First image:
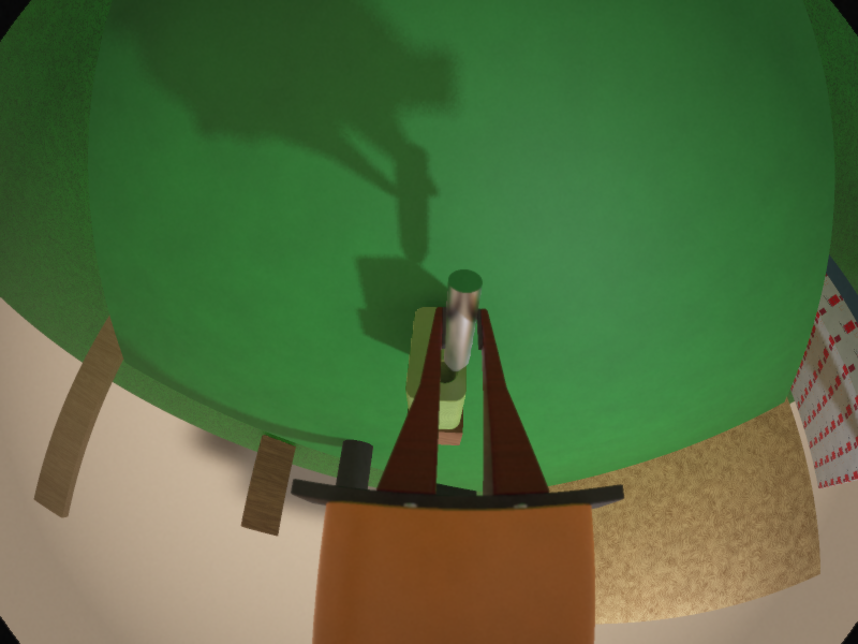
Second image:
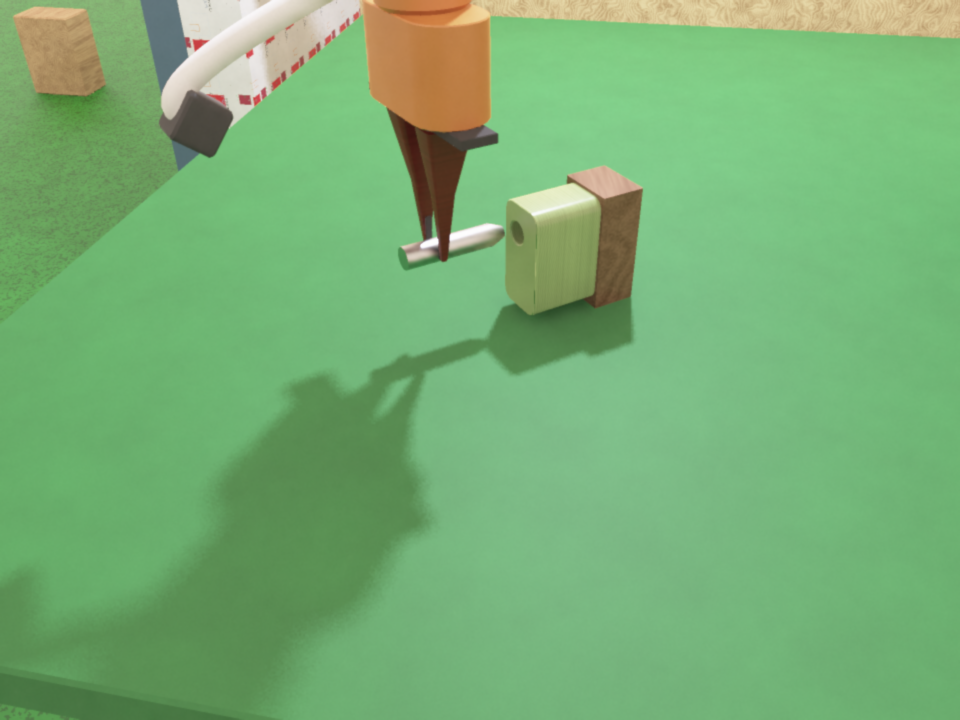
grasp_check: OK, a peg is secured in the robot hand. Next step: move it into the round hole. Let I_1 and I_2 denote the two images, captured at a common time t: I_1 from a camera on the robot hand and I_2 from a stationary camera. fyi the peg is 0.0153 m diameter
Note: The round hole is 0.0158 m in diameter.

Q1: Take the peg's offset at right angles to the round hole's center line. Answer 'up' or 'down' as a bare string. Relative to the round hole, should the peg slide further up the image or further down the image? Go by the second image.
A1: down
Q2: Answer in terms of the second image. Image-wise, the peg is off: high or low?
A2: High
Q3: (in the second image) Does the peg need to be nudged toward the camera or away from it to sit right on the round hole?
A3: Toward it
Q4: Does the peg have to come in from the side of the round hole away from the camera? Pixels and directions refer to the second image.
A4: Yes
